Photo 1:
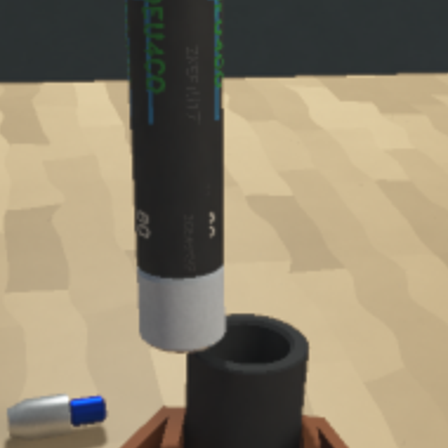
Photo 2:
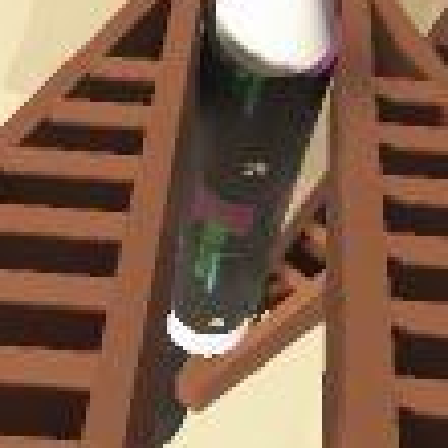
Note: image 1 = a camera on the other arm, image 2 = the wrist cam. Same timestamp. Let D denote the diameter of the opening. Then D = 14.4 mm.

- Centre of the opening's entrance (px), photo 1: [248, 340]
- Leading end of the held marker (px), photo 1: [182, 336]
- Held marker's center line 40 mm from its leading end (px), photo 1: [176, 93]
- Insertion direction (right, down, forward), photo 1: [-0.07, 0.90, 0.42]
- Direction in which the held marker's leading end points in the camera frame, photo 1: [-0.01, 0.92, 0.39]
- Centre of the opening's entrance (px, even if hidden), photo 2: [134, 295]
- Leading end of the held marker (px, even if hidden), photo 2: [208, 309]
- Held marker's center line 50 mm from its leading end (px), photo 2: [231, 211]
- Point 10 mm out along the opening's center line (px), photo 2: [134, 274]
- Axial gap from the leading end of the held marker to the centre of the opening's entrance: 3 mm
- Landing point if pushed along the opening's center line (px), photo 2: [207, 315]
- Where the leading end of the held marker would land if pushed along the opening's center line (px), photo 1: [182, 350]

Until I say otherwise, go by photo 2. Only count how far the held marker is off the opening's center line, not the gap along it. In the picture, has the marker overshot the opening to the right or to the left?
It has overshot to the right.

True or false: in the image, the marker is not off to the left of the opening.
True

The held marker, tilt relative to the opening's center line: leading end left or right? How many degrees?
Left, 1 deg

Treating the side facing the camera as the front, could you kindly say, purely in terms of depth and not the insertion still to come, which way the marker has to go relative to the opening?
Toward the back

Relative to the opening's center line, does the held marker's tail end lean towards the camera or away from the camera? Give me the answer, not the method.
Towards

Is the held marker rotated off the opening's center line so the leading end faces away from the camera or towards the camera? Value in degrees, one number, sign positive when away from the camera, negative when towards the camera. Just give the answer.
4
